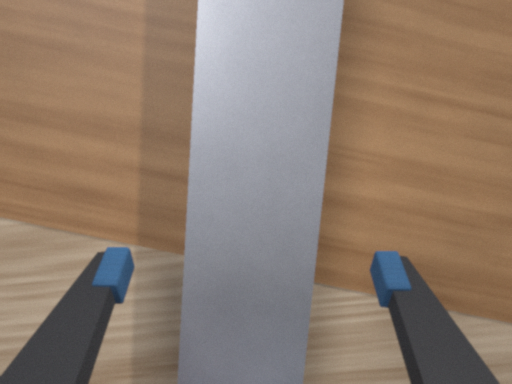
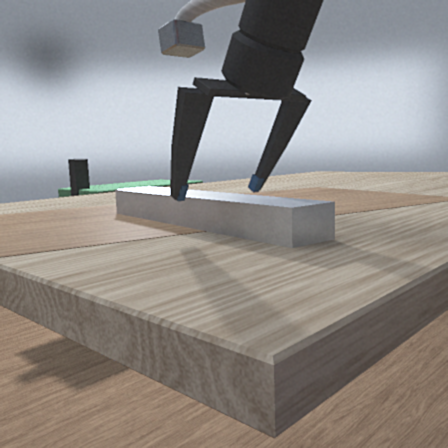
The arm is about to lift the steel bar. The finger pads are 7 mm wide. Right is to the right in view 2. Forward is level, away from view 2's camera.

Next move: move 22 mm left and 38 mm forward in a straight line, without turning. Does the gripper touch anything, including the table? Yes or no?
No
